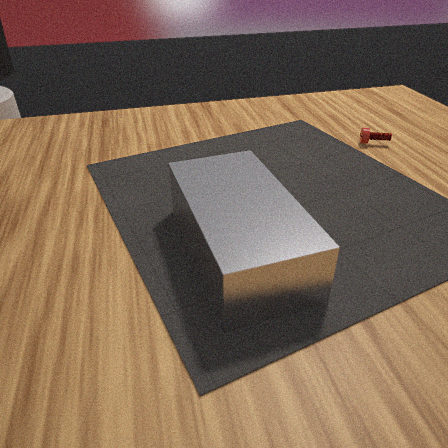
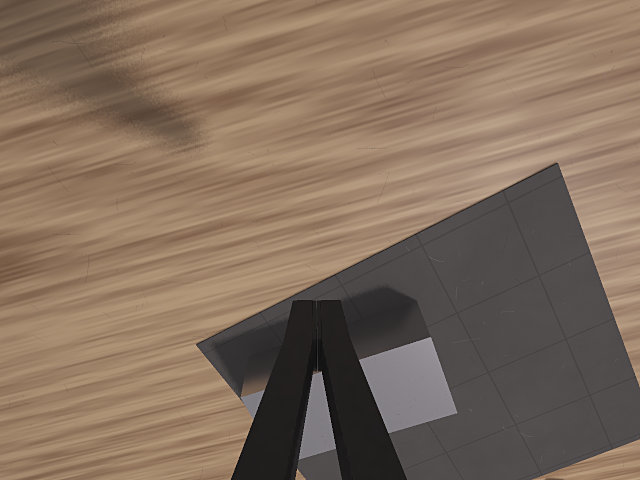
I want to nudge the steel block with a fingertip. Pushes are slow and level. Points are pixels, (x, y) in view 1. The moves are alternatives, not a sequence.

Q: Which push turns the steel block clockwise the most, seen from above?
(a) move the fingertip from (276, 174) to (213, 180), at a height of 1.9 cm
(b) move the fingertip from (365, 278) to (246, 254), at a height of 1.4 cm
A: (b)

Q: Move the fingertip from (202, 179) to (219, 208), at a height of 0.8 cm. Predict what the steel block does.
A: It slides along with almost no turn.

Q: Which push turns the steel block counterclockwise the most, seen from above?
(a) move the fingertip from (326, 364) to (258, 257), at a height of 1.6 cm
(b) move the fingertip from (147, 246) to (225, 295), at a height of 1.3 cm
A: (b)

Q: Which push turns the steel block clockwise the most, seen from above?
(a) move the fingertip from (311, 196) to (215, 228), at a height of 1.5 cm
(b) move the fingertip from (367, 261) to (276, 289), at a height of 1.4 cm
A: (b)

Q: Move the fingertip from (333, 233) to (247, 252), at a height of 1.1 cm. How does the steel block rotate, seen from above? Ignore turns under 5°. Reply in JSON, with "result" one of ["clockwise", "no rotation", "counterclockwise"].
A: {"result": "clockwise"}

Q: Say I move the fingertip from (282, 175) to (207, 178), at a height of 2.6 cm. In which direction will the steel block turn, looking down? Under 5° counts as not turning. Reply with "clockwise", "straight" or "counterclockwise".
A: counterclockwise

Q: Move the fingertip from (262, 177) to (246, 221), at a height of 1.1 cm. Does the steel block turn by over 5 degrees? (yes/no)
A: yes

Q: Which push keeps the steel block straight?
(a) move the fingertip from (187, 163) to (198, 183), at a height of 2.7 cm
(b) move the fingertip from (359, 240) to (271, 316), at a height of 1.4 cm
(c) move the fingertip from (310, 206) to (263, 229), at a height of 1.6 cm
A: (a)
